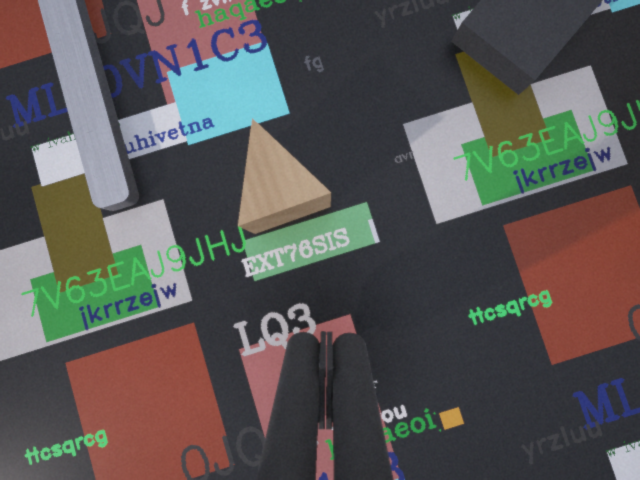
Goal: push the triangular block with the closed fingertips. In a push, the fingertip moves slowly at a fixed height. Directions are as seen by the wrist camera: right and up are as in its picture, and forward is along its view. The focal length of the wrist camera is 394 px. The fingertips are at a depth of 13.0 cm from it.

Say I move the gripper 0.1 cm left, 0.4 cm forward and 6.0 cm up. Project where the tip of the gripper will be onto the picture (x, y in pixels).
(322, 177)

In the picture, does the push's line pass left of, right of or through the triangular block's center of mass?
Right of it

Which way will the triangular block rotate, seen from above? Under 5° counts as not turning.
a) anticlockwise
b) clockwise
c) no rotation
a
